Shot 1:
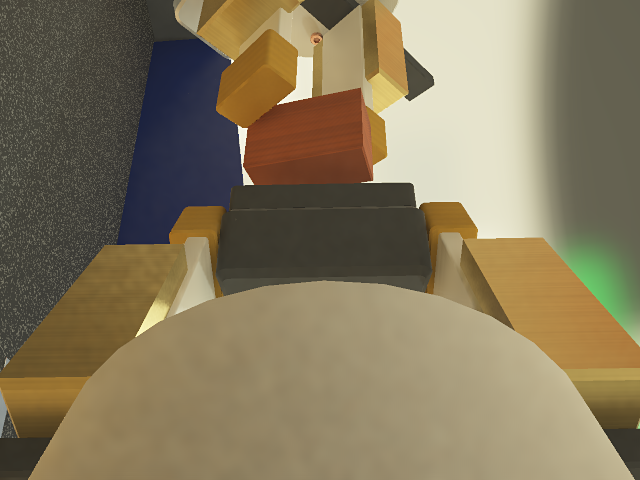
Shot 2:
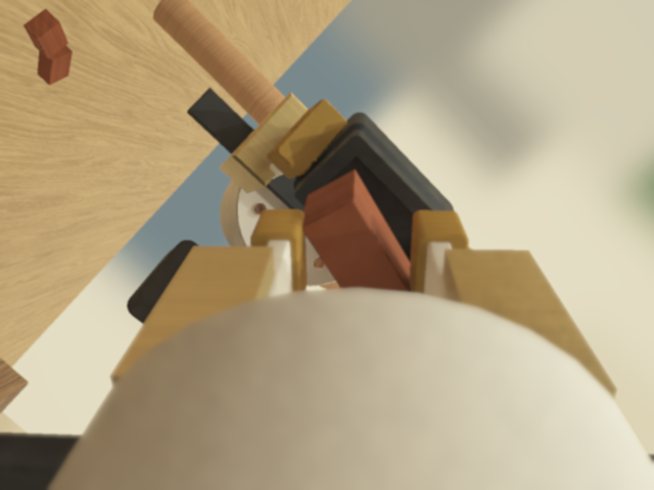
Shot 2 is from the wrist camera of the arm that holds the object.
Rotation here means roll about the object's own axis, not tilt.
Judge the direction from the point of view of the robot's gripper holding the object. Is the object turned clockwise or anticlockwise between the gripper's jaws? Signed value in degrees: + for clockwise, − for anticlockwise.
-30
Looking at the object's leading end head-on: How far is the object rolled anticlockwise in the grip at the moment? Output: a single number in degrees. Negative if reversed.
-30
